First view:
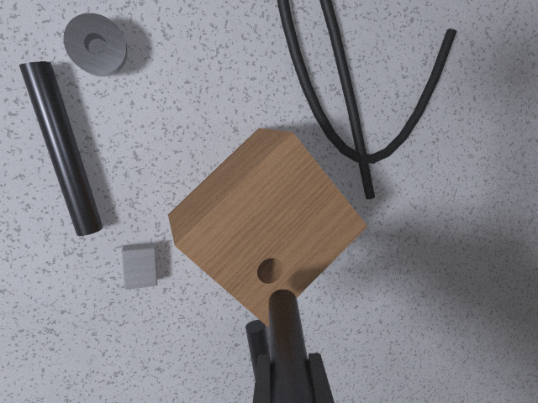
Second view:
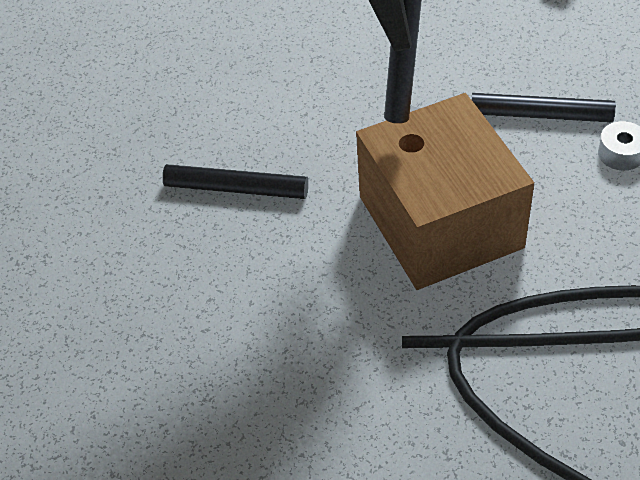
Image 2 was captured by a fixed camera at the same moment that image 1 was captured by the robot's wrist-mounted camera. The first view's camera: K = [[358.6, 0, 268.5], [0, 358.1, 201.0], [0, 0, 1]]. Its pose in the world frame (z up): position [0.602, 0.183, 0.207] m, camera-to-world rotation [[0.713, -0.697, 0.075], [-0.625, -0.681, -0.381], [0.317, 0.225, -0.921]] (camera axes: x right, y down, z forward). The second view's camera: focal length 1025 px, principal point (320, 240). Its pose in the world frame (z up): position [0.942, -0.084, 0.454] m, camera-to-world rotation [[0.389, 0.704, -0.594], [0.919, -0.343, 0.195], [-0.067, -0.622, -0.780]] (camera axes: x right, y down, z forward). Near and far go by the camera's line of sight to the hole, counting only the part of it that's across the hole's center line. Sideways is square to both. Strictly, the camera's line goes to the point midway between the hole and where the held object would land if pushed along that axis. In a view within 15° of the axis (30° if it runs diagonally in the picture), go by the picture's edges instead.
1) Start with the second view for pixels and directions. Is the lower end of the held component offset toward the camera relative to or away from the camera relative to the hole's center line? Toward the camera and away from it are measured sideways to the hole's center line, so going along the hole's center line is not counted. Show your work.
The second view: tip at (396, 117), hole at (411, 143)
The first view: tip at (282, 302), hole at (270, 270)
Let g be the gap along the axis, d the offset away from the second view's camera, and s the offset to the right in the second view
s ≈ -8.0 mm
In the second view it looks 13.7 mm out along the axis: 0.69 g + 0.72 d + 0.01 s = 13.7
In the first view it looks -4.5 mm across the axis (right is positive): -0.94 d + 0.33 s = -4.5
Solving: g = 17.9 mm, d = 2.0 mm
Answer: Away
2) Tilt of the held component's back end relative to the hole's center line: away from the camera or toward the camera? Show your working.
Tip at (396, 117)
50 mm back along its center line: (405, 29)
If it were straight, that would be at (395, 45)
The difference has a component of 19.0 px away from the camera
At about 1.32 px/mm, that's 19.0 / 1.32 = 14.4 mm
Its back end leans asin(14.4 / 50) = 17° that way, so its tip points toward the camera
Answer: Away
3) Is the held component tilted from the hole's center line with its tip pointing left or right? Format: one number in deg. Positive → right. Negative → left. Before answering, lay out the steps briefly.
Tip at (396, 117)
50 mm back along its center line: (405, 29)
If it were straight, that would be at (395, 45)
The difference has a component of 9.5 px right
At about 2.0 px/mm, that's 9.5 / 2.0 = 4.8 mm
Its back end leans asin(4.8 / 50) = 6° that way, so its tip points left
Answer: -6
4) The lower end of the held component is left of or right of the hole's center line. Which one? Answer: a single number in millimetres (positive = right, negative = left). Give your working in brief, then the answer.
Tip at (396, 117), hole at (411, 143)
Gap along the axis ≈ 17.8 mm
Pushed straight in, it lands at (396, 140)
Its miss has a component of 14.7 px left
Scale that way ≈ 1.84 px/mm
Offset = 14.7 / 1.84 = 8.0 mm
Answer: -8.0
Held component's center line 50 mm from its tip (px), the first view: (290, 376)
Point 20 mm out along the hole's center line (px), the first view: (284, 288)
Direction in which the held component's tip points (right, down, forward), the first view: [-0.01, -0.22, 0.97]
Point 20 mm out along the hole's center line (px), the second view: (411, 117)
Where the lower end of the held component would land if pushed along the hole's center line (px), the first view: (270, 285)
